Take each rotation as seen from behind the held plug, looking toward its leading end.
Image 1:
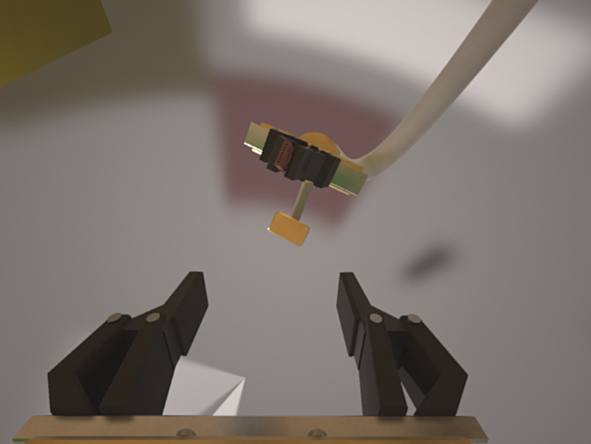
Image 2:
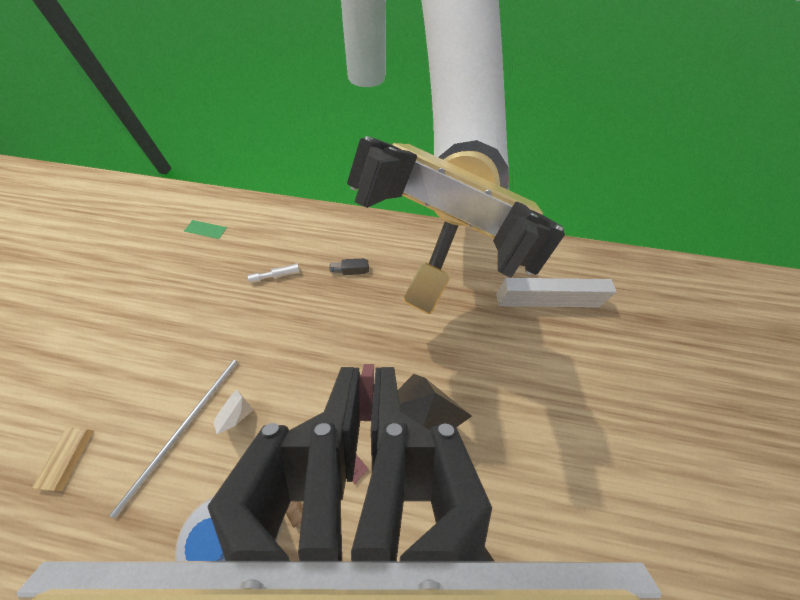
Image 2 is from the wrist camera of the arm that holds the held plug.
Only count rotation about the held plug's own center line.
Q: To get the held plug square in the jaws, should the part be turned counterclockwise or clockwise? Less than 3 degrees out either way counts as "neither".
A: neither
